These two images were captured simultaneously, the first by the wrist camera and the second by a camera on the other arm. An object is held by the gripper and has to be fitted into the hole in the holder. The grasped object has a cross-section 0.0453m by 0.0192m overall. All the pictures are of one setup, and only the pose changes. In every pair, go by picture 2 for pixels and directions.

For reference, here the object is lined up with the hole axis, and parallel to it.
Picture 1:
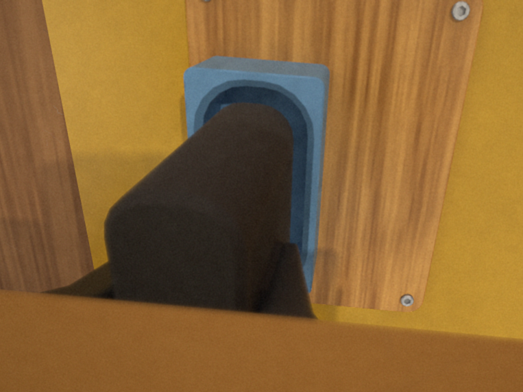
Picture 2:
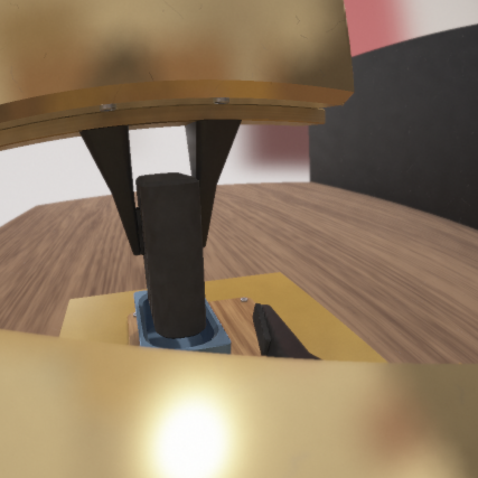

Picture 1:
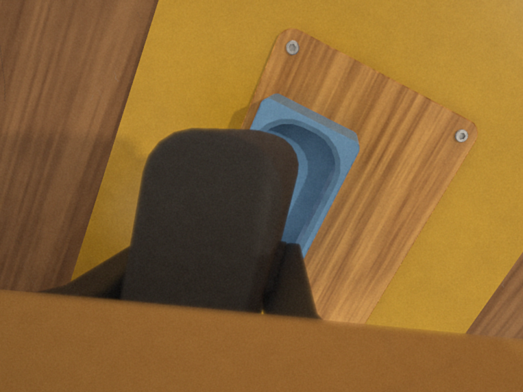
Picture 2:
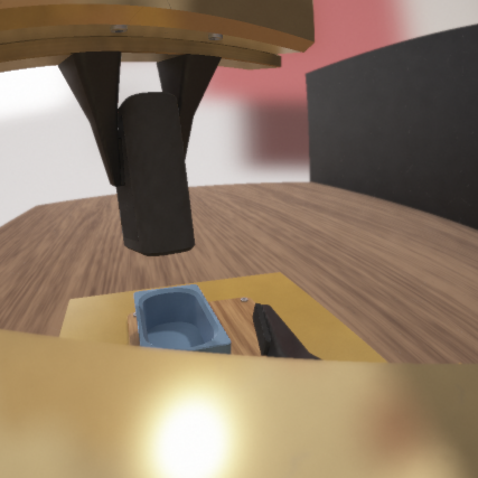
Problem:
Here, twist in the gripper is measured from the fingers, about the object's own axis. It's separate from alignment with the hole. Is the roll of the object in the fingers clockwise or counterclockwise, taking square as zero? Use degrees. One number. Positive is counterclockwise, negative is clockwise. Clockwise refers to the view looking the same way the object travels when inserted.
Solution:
-10
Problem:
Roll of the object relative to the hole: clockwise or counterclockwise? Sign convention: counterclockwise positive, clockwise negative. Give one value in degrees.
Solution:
11
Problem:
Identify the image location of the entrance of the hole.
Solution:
(174, 313)

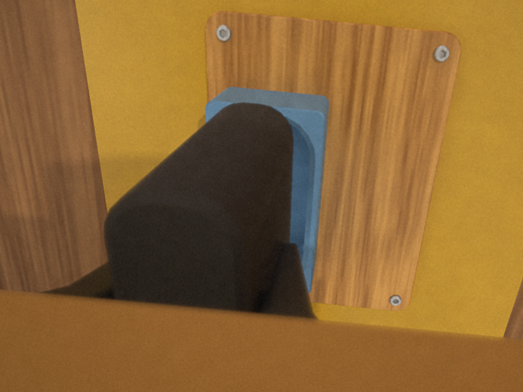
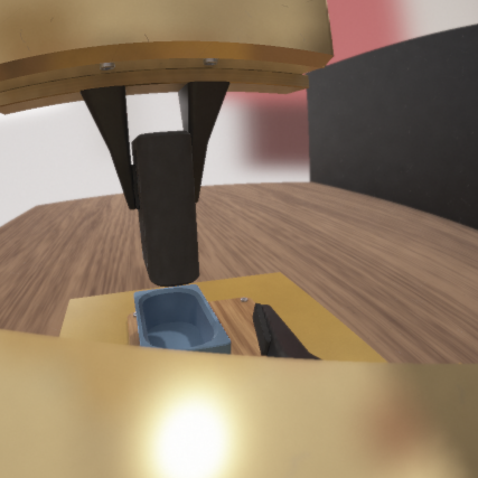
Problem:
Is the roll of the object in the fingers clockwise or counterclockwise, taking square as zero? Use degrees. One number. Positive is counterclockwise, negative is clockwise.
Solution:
0
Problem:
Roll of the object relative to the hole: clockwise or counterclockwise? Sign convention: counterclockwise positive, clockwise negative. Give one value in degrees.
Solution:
1
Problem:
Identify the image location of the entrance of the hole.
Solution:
(174, 313)

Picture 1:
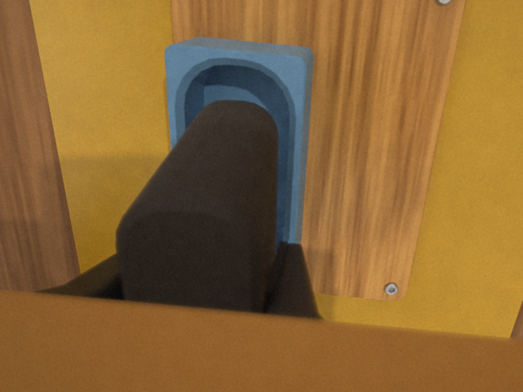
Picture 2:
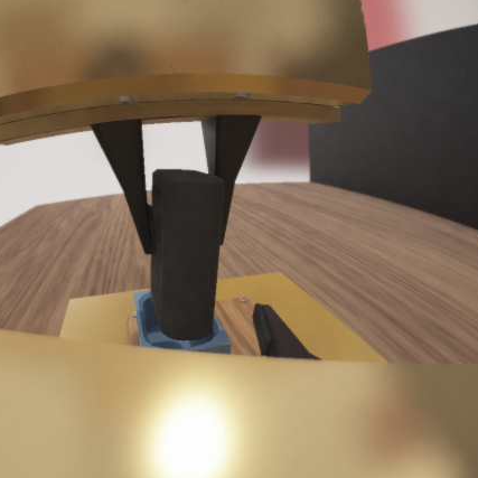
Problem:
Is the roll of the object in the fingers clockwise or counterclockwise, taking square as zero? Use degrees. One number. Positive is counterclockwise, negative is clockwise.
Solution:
0
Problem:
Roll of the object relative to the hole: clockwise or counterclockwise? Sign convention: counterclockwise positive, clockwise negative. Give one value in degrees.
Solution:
1
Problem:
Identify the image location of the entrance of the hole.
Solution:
(174, 313)

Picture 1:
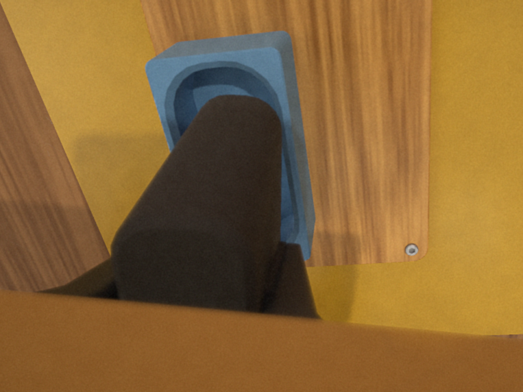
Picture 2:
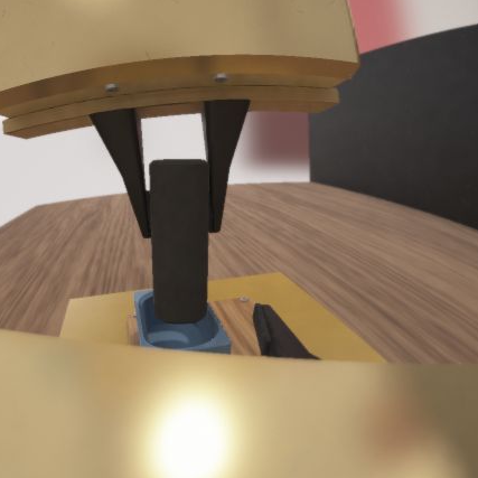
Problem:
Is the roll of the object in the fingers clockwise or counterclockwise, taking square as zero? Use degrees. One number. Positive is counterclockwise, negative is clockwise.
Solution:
0
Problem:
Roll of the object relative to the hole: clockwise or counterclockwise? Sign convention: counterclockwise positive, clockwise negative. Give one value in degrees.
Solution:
-10
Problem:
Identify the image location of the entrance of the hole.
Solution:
(174, 313)

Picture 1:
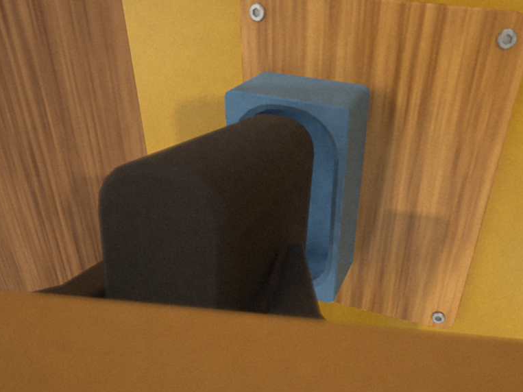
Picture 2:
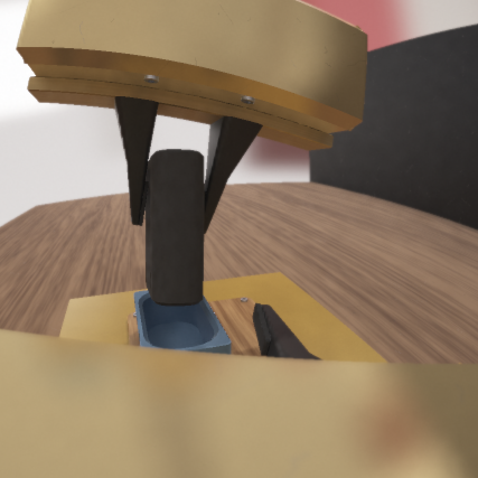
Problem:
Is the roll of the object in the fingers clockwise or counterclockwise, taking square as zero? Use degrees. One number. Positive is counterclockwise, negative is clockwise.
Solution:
-1
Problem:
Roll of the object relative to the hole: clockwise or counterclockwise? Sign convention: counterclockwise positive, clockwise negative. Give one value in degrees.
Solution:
0
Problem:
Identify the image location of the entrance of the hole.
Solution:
(174, 313)
